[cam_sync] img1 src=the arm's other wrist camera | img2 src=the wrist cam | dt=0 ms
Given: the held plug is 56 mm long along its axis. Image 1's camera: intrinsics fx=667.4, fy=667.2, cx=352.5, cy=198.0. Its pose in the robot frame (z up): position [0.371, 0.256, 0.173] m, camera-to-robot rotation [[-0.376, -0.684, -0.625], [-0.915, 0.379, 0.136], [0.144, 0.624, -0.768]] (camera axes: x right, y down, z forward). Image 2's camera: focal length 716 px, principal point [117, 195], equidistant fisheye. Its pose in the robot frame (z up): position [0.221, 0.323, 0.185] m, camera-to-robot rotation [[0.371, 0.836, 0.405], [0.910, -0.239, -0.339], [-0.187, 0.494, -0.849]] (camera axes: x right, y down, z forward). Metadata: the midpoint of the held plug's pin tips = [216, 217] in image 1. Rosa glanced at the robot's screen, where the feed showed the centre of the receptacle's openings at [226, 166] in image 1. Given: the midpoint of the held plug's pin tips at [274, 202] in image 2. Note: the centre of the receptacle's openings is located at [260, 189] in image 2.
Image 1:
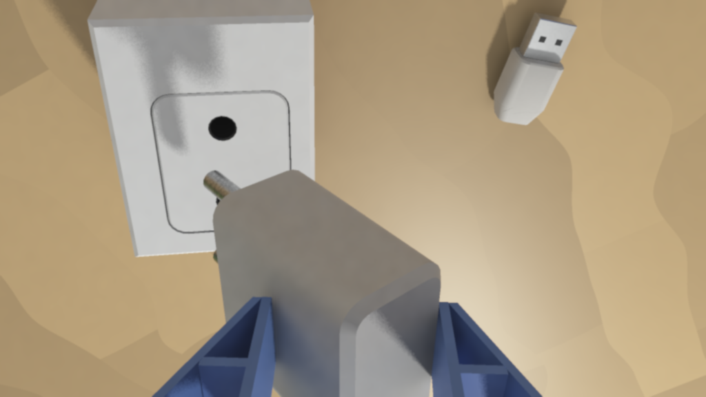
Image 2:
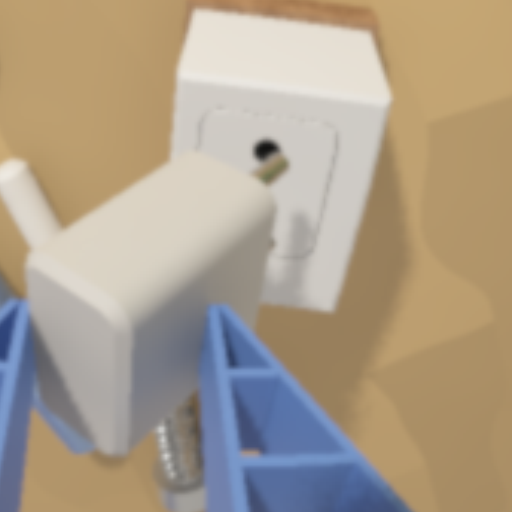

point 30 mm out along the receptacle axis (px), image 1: [224, 249]
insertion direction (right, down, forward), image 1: [-0.15, -0.56, 0.82]
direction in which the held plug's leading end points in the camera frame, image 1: [-0.64, -0.43, 0.64]
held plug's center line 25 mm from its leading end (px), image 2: [198, 266]
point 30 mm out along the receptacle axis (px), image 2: [255, 280]
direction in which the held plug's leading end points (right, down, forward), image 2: [0.67, -0.43, 0.60]
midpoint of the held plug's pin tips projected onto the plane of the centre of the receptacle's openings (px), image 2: [274, 170]
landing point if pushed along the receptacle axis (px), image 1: [217, 186]
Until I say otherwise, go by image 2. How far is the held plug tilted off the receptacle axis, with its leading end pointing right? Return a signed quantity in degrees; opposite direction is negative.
31
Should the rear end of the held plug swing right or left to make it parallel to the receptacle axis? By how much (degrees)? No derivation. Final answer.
right, 31°
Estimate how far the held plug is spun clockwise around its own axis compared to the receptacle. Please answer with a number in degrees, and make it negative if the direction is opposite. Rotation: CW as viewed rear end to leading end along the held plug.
-1
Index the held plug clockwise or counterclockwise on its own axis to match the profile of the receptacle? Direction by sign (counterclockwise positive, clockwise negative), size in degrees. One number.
-1
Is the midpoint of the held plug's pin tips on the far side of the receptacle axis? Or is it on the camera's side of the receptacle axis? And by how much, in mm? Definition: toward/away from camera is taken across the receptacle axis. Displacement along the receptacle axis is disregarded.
camera's side, 4.9 mm
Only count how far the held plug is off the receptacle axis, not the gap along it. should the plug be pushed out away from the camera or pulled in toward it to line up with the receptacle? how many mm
pushed out away from the camera, 4.9 mm
